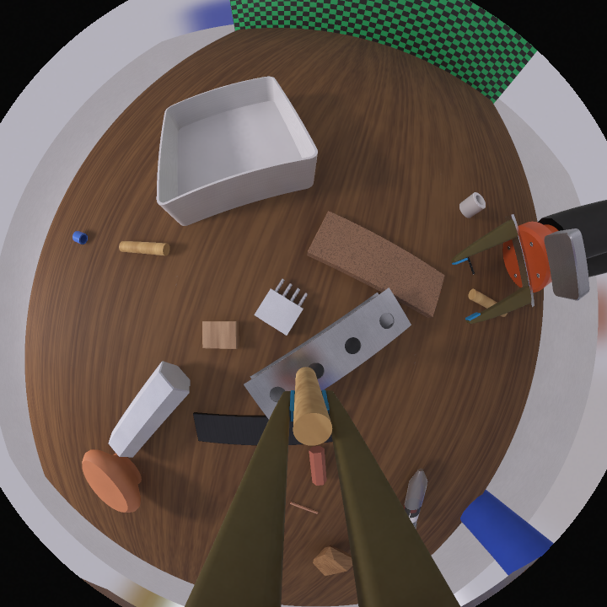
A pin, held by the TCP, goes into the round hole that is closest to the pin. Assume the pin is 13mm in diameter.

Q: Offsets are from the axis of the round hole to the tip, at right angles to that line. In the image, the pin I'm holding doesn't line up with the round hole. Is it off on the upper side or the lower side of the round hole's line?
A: upper
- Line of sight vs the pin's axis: 15.1 degrees
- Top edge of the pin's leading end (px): (305, 366)
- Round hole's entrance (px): (315, 371)
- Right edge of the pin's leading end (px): (315, 376)
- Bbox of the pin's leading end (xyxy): [295, 366, 315, 386]
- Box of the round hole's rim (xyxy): [307, 362, 324, 379]
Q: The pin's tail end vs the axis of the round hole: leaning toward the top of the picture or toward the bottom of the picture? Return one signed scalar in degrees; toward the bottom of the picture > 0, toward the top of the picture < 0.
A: 1.4
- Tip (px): (305, 376)
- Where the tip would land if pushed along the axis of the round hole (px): (304, 368)
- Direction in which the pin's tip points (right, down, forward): [0.00, 0.07, 1.00]
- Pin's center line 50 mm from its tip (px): (309, 406)
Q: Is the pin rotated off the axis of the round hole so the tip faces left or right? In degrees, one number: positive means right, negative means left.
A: 1.1
